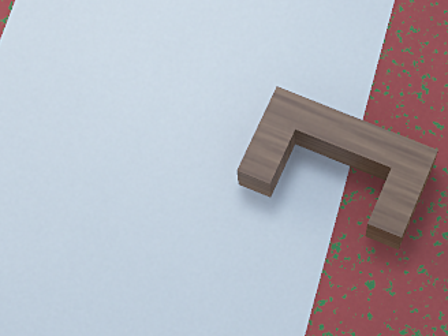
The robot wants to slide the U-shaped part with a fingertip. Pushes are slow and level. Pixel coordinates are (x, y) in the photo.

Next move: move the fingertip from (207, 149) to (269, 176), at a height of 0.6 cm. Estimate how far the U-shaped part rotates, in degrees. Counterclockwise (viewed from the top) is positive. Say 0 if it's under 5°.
14
